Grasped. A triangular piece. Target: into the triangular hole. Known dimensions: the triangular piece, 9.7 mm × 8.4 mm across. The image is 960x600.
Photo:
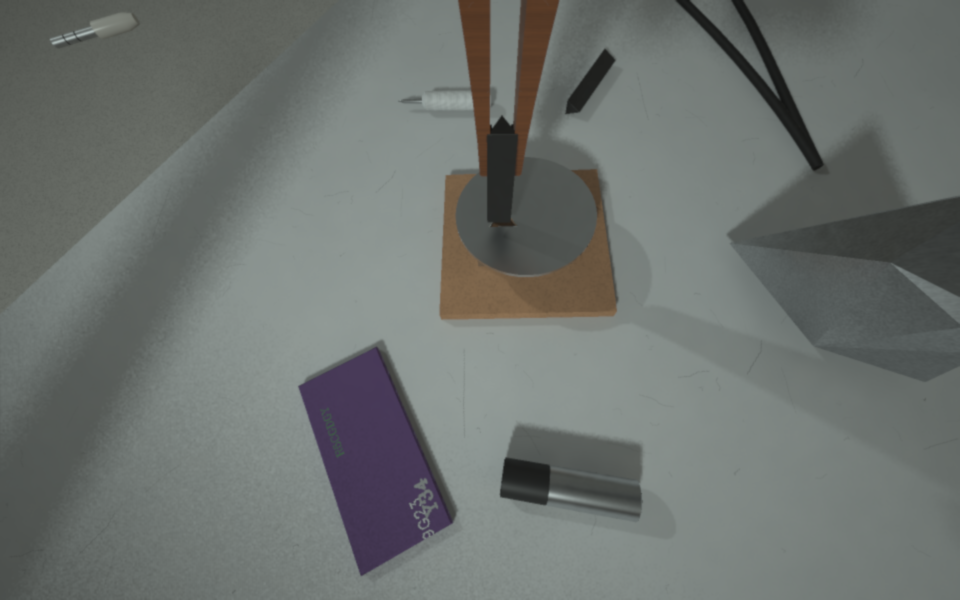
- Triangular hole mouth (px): (503, 219)
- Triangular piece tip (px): (498, 217)
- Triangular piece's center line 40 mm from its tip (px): (501, 147)
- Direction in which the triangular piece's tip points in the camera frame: [0.02, 0.39, 0.92]
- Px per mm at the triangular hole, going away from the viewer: 1.9
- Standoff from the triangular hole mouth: 0.57 cm
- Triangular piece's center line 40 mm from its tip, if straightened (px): (496, 147)
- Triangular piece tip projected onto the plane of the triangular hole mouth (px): (499, 224)

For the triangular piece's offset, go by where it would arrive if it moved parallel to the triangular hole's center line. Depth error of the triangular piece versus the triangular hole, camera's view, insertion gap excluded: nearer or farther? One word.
nearer

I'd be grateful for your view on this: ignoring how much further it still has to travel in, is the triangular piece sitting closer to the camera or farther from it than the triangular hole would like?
closer

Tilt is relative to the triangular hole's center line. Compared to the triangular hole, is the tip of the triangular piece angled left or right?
Left.

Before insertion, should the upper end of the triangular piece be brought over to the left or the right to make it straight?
left
